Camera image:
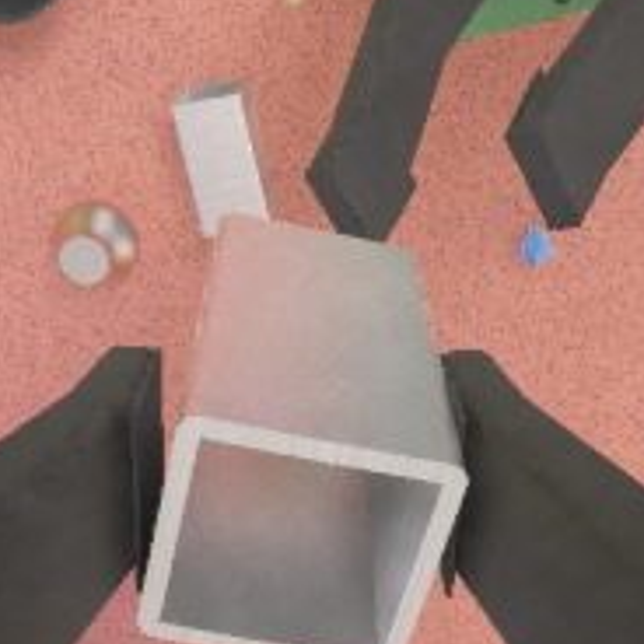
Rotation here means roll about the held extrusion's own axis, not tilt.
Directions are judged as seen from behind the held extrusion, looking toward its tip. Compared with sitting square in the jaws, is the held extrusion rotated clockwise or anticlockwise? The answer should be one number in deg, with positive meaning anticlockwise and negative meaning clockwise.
-12
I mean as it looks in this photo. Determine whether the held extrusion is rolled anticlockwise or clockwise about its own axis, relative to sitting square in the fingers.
Clockwise
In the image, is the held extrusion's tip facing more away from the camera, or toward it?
Away
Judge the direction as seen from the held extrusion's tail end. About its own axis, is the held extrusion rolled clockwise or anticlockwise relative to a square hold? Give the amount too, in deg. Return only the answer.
Clockwise, 12°
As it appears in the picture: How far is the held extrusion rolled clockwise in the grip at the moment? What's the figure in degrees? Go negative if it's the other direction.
12
